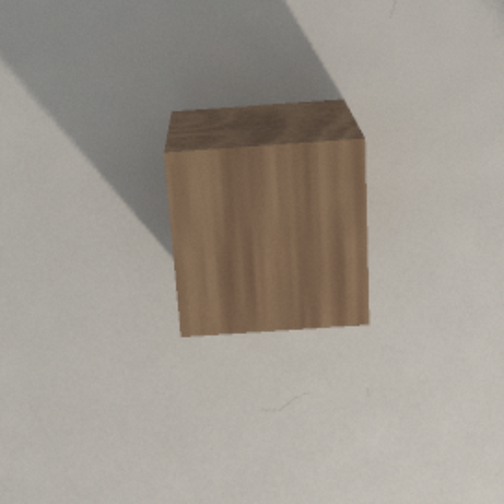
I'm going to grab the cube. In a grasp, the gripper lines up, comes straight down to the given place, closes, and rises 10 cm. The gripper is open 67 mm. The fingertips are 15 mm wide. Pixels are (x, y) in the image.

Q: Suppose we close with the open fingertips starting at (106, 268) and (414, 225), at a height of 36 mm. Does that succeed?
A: Yes
